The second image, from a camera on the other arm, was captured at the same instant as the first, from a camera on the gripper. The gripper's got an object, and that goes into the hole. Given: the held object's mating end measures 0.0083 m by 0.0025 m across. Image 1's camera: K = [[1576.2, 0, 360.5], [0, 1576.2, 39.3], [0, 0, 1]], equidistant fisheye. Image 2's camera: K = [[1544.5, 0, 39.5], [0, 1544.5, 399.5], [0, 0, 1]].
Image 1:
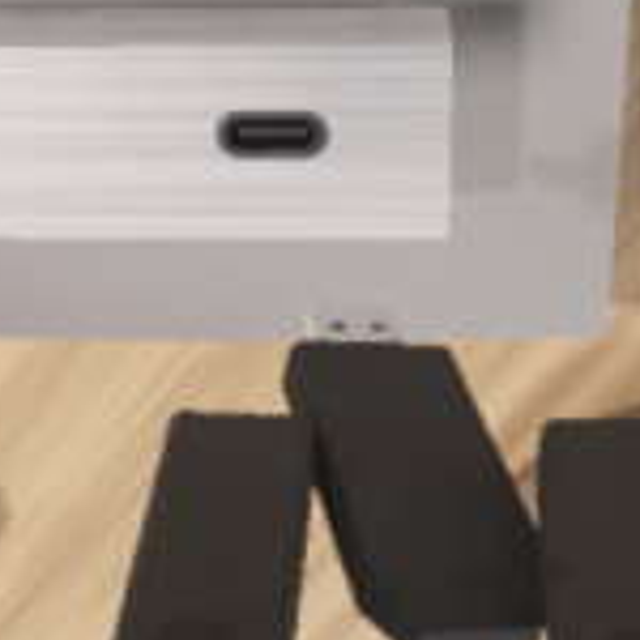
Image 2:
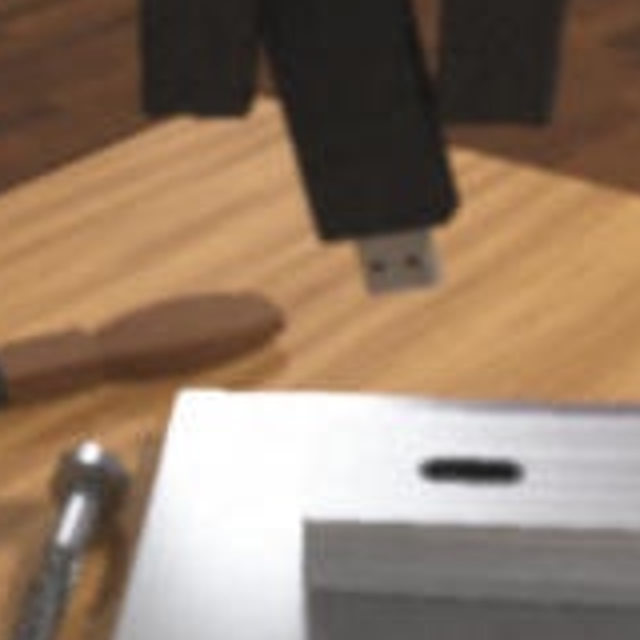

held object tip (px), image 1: (345, 315)
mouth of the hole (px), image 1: (272, 135)
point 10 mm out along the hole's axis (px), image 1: (267, 183)
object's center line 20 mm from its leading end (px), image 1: (406, 465)
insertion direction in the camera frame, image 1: [0.00, -0.38, 0.92]
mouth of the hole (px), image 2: (470, 470)
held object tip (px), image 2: (405, 288)
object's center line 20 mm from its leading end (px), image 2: (358, 109)
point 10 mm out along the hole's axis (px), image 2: (473, 389)
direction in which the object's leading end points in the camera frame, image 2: [0.32, 0.88, 0.35]
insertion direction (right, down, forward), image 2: [0.11, 0.85, 0.51]
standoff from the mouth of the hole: 16.3 mm
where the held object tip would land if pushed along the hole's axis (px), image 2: (404, 418)
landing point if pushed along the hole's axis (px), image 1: (346, 226)
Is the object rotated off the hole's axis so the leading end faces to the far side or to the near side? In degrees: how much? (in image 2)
6 deg to the near side
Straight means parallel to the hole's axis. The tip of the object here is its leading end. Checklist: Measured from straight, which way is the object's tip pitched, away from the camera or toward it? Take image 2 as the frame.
The tip is pitched 6° toward the camera.
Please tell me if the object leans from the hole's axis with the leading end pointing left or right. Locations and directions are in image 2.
right
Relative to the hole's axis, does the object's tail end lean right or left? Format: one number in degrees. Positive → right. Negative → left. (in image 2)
-14
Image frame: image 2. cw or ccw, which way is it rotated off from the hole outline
cw
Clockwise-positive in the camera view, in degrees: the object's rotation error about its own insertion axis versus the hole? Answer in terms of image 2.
13°
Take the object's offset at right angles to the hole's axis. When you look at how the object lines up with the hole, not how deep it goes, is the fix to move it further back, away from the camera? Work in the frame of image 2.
No
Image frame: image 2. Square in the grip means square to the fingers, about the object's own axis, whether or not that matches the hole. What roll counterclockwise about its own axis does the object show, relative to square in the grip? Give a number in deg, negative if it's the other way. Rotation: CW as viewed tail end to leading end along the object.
-14
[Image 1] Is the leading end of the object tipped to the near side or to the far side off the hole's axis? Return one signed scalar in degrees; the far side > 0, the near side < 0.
-5
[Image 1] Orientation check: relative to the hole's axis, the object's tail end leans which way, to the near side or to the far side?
far side
